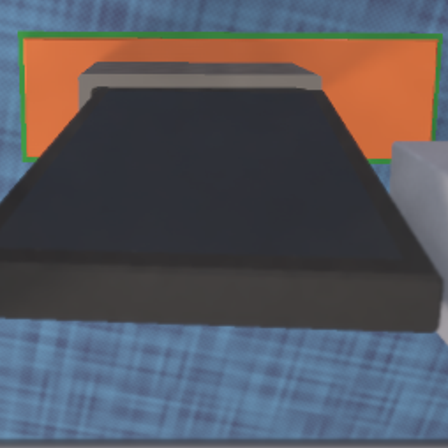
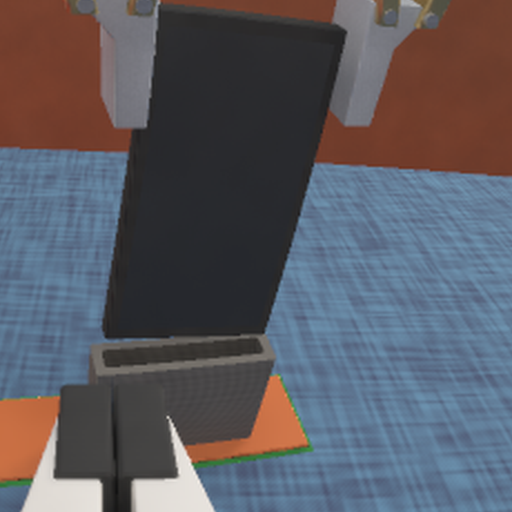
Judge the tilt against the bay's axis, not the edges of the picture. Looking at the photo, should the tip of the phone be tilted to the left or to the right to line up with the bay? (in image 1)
To the left.
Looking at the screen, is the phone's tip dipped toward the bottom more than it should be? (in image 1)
No
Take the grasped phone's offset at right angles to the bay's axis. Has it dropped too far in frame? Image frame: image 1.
No
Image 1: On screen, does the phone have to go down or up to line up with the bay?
Down
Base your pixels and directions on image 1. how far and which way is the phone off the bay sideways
2 mm right
